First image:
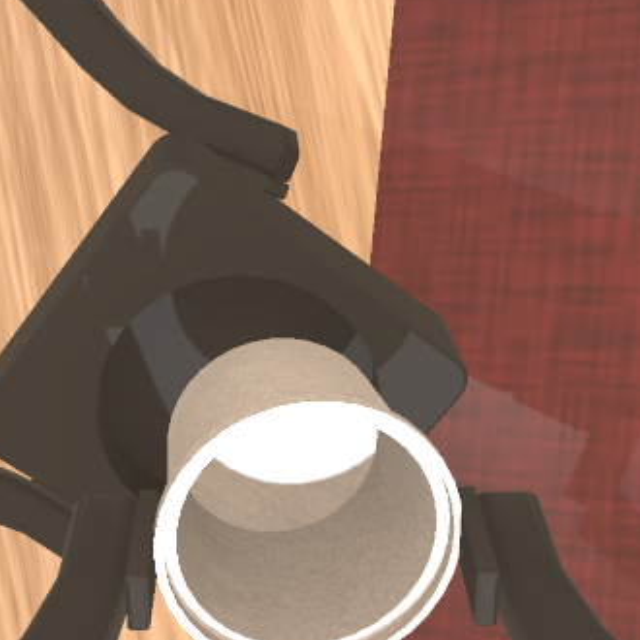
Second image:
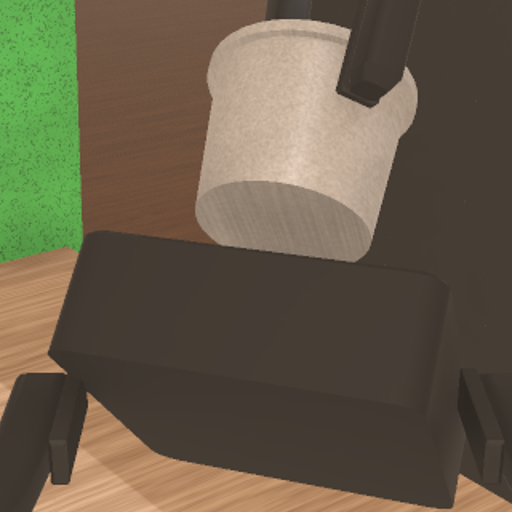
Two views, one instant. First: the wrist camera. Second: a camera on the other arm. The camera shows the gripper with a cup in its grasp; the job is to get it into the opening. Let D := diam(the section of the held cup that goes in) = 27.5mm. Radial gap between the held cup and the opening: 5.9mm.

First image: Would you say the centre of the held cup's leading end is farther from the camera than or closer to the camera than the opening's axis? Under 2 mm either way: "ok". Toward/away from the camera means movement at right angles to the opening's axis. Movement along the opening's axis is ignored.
Closer
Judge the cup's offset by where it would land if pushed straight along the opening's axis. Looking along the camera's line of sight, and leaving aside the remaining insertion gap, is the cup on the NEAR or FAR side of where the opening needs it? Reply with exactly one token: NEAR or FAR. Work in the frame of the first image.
NEAR
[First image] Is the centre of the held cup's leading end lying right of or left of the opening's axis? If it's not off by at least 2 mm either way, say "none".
Right
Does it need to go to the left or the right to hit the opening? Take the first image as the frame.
left
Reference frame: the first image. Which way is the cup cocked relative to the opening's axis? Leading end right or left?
Left
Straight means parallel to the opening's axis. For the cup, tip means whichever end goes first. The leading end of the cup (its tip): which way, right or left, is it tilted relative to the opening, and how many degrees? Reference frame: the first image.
Left, 5°
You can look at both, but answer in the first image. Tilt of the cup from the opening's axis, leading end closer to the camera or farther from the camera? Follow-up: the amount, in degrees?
0 degrees
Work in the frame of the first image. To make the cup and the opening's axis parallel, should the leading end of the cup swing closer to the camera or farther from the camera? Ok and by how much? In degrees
0 degrees
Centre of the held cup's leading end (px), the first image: (276, 439)
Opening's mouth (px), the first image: (239, 411)
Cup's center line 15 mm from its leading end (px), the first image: (294, 494)
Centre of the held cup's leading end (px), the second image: (282, 228)
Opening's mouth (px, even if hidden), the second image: (290, 329)
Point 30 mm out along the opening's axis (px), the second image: (332, 150)
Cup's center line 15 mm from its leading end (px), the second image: (299, 146)
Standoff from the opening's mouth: 16 mm
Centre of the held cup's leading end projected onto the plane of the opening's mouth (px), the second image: (257, 326)
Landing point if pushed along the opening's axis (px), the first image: (269, 387)
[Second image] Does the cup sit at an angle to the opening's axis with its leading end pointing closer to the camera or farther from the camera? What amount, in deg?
5 degrees closer
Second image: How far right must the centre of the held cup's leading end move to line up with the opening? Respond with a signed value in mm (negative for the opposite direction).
5
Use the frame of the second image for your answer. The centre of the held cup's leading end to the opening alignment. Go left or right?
Right
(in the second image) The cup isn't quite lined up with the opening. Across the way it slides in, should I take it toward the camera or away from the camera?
toward
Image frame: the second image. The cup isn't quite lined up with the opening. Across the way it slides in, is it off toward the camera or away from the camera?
away
